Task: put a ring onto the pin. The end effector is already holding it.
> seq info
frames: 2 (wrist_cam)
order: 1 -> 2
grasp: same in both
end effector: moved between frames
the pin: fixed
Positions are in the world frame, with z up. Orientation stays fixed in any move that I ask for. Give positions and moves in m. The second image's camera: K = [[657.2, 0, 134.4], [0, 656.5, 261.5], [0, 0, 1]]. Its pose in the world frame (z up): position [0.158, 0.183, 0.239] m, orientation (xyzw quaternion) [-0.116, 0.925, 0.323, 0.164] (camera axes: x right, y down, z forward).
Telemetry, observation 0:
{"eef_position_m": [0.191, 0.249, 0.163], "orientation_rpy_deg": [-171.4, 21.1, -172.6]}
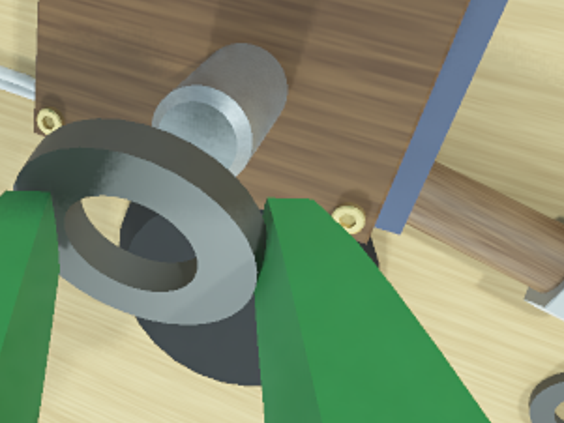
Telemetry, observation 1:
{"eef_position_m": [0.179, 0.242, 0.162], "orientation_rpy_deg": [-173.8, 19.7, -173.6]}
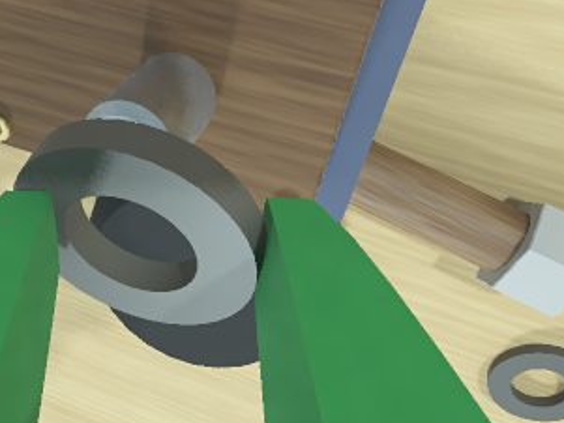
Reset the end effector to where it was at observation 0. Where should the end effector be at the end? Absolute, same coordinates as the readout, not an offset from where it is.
[0.191, 0.249, 0.163]
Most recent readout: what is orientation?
[-173.8, 19.7, -173.6]
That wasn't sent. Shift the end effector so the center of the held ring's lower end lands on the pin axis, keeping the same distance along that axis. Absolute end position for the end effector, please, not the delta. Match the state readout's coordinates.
[0.190, 0.244, 0.162]
